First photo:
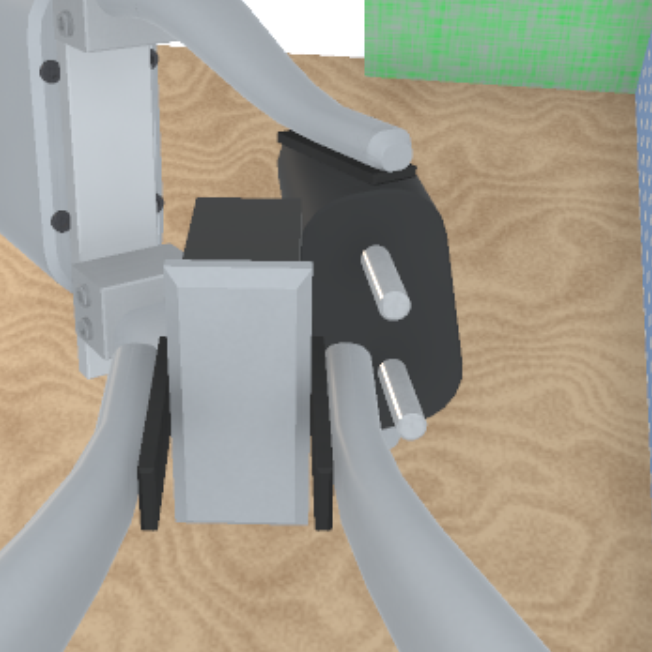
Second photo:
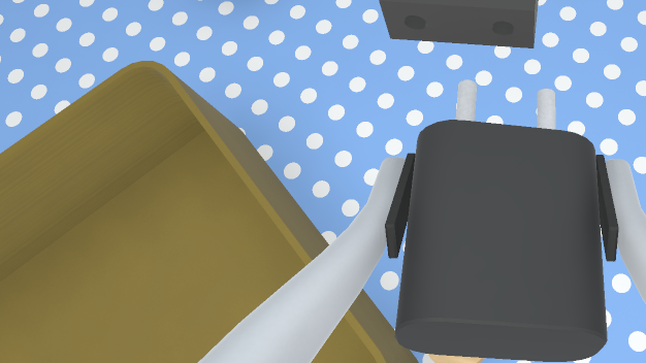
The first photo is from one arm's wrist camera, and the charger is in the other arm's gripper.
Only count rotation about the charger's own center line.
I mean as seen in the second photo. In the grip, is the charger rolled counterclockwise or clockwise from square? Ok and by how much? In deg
Clockwise, 9.4 degrees
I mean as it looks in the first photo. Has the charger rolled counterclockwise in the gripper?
Yes
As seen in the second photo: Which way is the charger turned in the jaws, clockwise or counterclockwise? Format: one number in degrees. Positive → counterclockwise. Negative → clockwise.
-9.4
